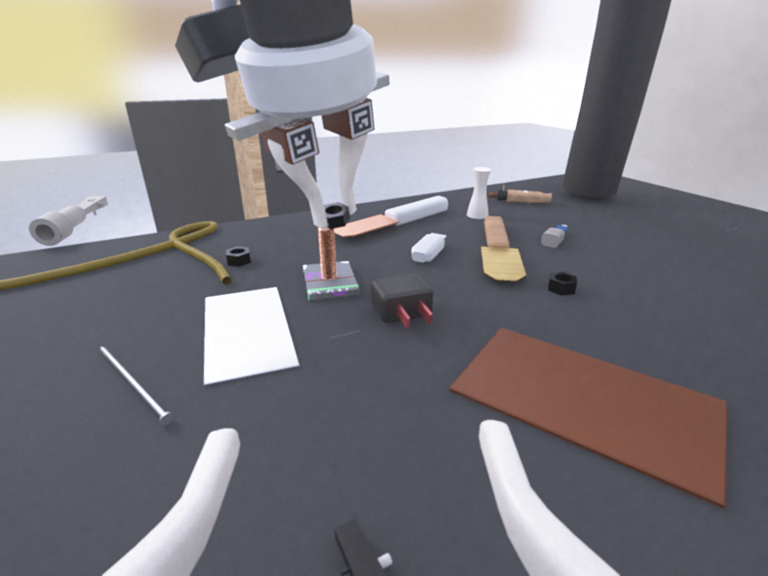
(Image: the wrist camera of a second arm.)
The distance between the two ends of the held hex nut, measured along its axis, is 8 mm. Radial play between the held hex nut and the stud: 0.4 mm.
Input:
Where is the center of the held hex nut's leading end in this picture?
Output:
(335, 221)
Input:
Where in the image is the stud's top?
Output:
(326, 227)
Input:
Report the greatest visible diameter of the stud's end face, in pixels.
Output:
16
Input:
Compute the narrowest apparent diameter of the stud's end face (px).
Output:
5
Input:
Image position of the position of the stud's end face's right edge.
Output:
(334, 227)
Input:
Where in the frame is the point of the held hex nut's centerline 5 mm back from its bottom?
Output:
(334, 214)
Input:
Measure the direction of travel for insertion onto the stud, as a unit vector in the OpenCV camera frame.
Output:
[0.00, 0.89, 0.46]
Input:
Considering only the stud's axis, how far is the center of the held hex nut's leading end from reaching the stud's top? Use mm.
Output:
3 mm
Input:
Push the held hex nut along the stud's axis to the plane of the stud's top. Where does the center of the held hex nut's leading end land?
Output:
(336, 226)
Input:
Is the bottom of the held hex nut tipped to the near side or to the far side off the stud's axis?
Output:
far side
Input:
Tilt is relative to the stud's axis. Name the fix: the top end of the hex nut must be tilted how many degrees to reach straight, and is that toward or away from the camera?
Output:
12.8 degrees away from the camera
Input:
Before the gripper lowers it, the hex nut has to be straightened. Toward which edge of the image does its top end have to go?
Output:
Right
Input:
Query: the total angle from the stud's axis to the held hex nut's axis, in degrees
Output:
14.4
